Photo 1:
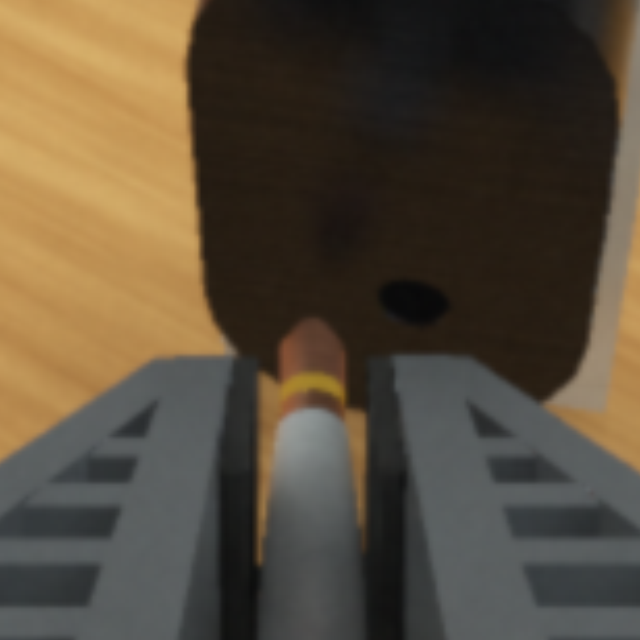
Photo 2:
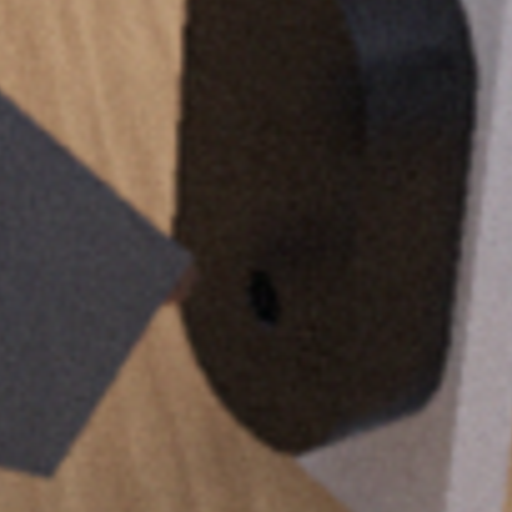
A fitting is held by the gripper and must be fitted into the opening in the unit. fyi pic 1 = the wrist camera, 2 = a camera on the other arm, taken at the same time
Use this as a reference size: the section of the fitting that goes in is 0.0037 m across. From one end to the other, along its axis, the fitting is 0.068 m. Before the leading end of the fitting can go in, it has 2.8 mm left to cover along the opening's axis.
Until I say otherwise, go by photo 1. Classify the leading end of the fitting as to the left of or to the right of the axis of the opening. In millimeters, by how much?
Left, 5.5 mm

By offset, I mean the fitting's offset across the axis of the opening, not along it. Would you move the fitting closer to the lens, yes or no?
Yes

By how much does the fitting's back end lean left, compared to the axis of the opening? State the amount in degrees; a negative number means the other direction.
-9

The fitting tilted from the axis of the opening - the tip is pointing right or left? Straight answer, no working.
Left

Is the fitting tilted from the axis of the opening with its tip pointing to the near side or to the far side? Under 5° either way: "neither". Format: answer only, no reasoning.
Far side

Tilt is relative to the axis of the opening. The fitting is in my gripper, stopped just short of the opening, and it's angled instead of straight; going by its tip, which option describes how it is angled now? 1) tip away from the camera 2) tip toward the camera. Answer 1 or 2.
1
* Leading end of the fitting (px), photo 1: (312, 328)
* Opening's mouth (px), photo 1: (413, 303)
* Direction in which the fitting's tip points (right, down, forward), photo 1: [0.00, -0.75, 0.66]
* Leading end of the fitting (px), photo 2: (190, 274)
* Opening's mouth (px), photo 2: (262, 298)
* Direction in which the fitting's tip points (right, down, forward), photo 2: [0.61, -0.10, 0.79]
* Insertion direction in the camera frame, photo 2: [0.77, -0.19, 0.61]
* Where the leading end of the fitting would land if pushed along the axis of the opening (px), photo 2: (221, 265)
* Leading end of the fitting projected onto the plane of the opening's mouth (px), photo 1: (320, 291)

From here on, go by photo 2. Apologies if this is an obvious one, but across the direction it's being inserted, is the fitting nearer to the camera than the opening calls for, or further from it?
further

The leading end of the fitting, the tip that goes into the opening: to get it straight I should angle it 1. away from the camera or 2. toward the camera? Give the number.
2

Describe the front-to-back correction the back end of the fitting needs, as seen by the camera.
Leaning away from the camera

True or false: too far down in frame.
False

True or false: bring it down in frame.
True
